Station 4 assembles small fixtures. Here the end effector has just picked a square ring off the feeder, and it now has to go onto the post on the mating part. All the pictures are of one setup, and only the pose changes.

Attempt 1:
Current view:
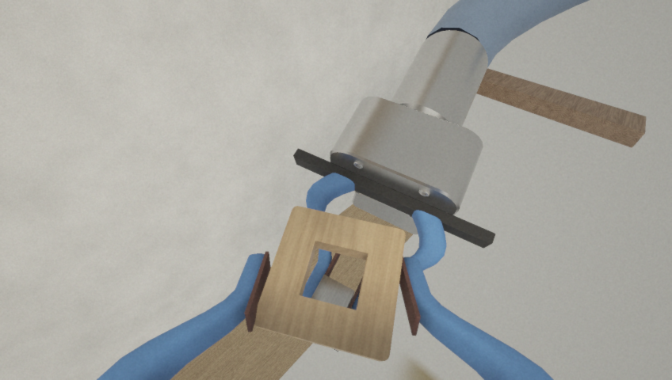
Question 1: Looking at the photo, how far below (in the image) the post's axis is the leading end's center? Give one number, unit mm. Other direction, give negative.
-2
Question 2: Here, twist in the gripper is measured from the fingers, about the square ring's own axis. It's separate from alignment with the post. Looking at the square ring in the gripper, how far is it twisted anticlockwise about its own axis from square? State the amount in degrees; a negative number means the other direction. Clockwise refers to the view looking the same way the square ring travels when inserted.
-13
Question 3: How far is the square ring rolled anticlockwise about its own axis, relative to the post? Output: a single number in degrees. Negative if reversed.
14
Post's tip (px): [331, 298]
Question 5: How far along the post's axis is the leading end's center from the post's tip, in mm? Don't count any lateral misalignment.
Can't tell exactly from nearly end-on: about 17 to 31 mm. A look from the side would help.

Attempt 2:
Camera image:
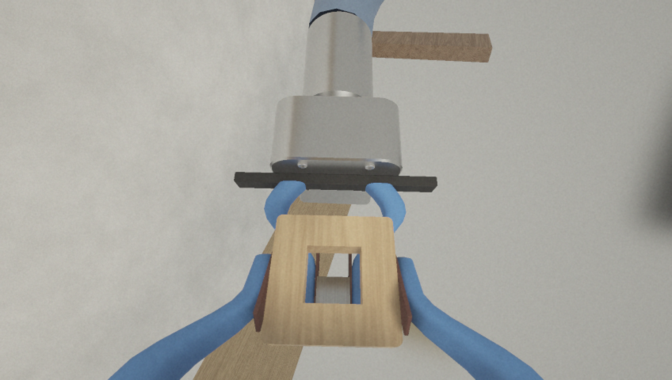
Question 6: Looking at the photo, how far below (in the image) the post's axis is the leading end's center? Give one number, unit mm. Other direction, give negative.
0
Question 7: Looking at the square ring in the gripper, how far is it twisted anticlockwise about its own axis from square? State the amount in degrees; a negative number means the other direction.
0
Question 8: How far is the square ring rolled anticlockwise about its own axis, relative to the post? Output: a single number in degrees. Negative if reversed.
0
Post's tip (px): [333, 293]
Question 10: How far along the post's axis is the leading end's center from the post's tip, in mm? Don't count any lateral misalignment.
Can't tell exactly from nearly end-on: about 22 to 37 mm. A look from the side would help.

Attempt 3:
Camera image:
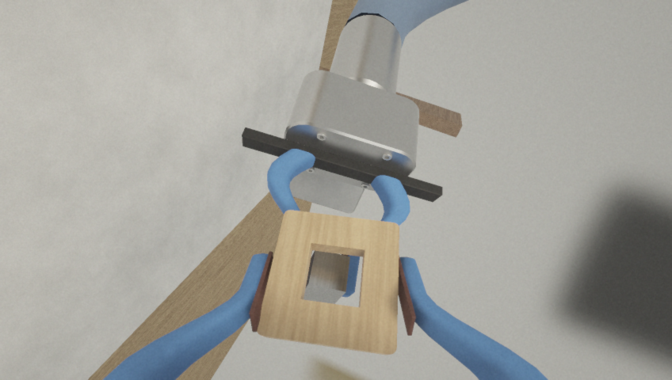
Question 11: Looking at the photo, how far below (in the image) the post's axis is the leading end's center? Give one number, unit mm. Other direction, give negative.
7
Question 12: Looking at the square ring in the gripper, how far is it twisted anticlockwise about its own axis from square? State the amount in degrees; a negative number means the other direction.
-6
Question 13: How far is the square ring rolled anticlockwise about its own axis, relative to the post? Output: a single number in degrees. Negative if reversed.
2
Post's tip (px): [330, 269]
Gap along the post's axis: 8 mm

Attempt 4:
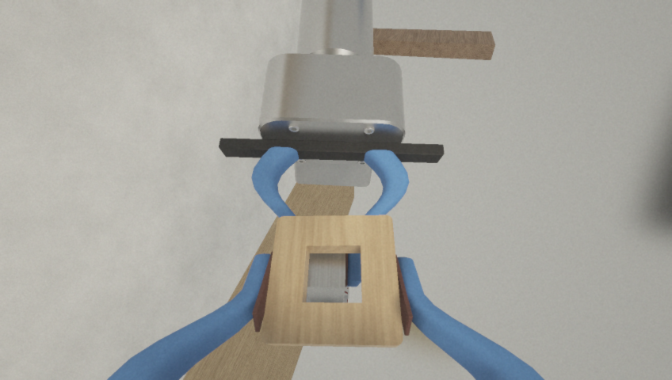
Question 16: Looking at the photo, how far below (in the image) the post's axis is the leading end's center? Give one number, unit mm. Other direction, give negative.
6
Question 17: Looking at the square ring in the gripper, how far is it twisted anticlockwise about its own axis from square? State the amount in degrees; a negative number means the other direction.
0
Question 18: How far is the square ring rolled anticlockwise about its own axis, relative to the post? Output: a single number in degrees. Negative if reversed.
0
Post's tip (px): [326, 267]
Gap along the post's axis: 5 mm
